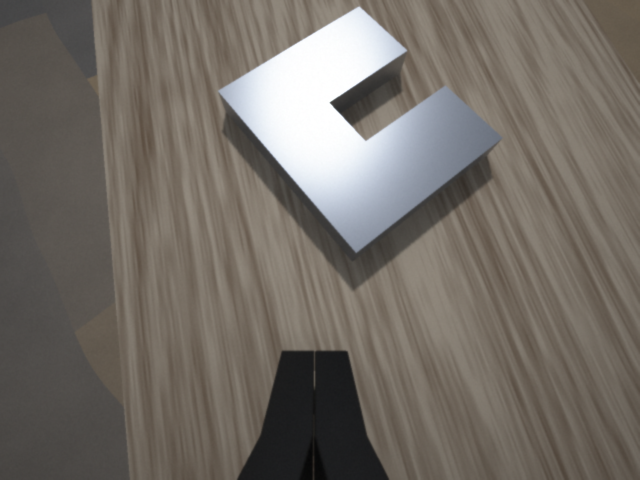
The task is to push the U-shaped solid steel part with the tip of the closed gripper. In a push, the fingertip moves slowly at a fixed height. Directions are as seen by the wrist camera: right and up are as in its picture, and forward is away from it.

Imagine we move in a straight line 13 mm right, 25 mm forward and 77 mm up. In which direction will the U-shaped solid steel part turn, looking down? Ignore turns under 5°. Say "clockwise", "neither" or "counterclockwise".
counterclockwise

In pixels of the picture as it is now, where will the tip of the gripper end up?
(350, 135)

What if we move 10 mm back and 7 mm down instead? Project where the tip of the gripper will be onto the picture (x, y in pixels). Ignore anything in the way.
(313, 413)

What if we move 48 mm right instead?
(476, 372)

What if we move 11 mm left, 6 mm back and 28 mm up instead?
(275, 280)
